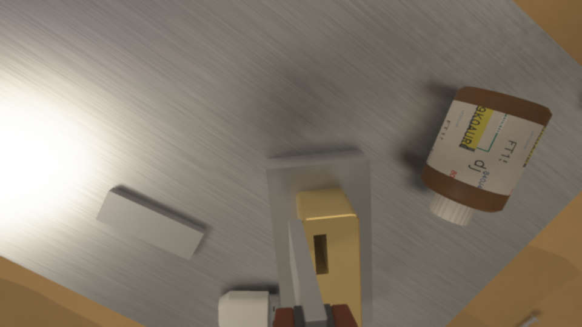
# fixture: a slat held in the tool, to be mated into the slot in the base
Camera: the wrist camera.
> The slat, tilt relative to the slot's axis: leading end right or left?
left

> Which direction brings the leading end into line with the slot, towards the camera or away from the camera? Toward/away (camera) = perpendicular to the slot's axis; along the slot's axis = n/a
away

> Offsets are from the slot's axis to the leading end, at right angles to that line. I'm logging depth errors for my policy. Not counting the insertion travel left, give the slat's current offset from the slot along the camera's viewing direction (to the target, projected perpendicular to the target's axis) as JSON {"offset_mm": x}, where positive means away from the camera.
{"offset_mm": -12}

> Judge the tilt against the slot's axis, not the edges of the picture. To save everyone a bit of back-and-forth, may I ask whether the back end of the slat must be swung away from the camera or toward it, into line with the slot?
Away

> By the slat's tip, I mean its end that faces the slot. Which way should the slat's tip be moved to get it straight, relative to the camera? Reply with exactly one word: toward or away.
toward

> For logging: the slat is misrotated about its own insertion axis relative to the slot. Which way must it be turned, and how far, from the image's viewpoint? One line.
counterclockwise 3 degrees

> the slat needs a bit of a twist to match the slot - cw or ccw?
ccw

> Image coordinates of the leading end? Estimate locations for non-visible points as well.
[295, 240]

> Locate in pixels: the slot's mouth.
[321, 254]

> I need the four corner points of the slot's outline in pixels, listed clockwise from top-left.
[313, 235], [326, 234], [328, 273], [316, 274]

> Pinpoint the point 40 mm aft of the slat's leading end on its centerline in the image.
[308, 309]

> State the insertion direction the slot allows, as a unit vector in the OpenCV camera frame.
[-0.05, -0.29, 0.96]

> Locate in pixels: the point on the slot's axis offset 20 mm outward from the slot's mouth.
[328, 285]

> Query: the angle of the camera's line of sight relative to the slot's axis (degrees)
34°

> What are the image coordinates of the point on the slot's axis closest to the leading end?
[322, 261]

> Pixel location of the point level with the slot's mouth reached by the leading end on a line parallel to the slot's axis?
[294, 234]

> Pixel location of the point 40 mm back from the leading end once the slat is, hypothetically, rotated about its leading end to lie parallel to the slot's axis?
[304, 314]
